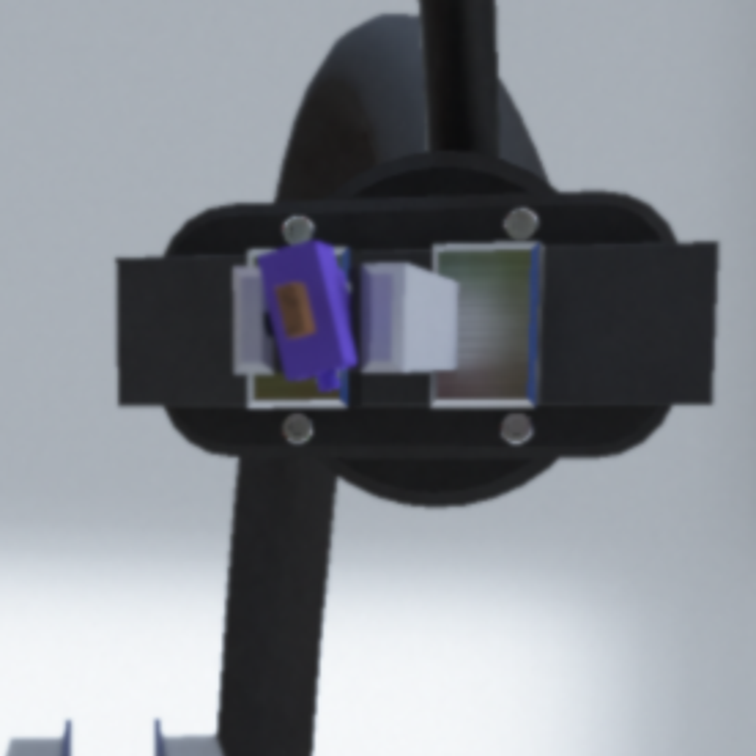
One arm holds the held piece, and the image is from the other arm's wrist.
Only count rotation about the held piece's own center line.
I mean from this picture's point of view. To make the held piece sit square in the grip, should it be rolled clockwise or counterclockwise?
Clockwise
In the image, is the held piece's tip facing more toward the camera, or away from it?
Toward
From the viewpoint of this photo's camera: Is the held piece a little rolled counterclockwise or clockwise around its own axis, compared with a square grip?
Counterclockwise
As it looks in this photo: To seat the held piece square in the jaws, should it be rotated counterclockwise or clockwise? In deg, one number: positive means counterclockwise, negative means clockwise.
-14
